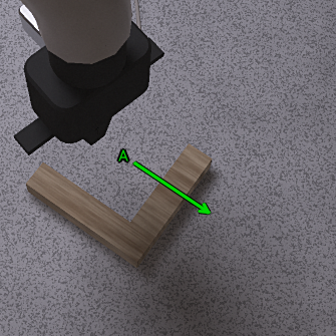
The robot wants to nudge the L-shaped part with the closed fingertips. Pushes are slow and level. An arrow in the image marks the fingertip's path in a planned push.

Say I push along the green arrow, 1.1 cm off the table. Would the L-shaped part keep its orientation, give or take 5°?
No.
